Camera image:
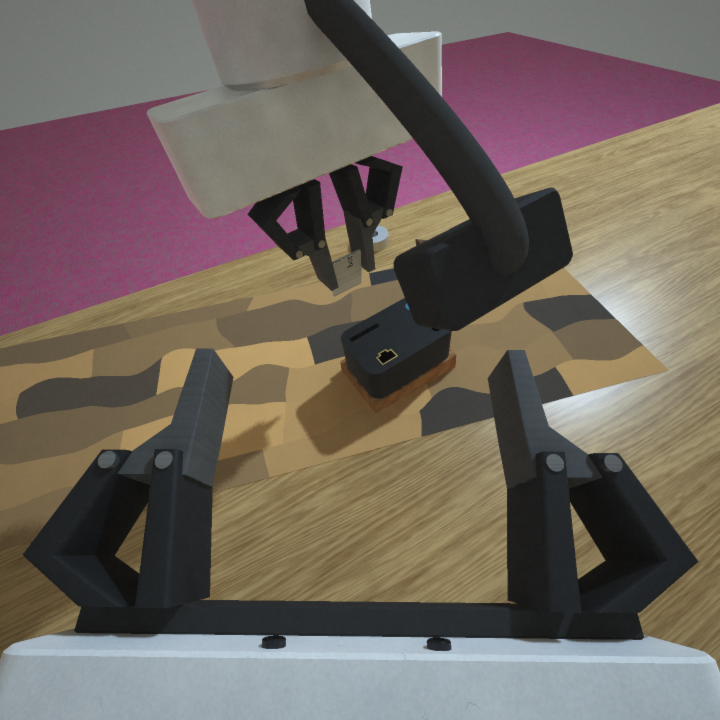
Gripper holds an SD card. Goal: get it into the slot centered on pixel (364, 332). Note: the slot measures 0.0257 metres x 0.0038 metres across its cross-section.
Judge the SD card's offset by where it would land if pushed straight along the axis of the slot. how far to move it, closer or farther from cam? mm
closer, 16.6 mm

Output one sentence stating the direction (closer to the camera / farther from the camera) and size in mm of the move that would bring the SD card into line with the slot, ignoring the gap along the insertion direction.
Move it 16.6 mm closer to the camera.

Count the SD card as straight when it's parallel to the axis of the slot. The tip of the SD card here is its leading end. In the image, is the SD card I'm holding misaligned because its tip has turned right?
No

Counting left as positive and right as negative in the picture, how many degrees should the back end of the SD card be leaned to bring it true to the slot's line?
4°

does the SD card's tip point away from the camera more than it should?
yes

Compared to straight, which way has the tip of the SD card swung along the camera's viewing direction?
Away from the camera

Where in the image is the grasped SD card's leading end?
[347, 289]

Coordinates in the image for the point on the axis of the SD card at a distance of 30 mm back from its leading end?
[345, 259]

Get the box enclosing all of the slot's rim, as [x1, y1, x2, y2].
[349, 323, 379, 341]

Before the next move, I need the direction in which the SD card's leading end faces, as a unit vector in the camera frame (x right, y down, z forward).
[0.02, 0.51, 0.86]

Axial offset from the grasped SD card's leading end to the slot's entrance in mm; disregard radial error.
31.2 mm

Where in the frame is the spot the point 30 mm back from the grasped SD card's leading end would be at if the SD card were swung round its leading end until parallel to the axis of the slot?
[341, 255]

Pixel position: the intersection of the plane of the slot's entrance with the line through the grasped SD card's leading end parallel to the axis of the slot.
[352, 318]
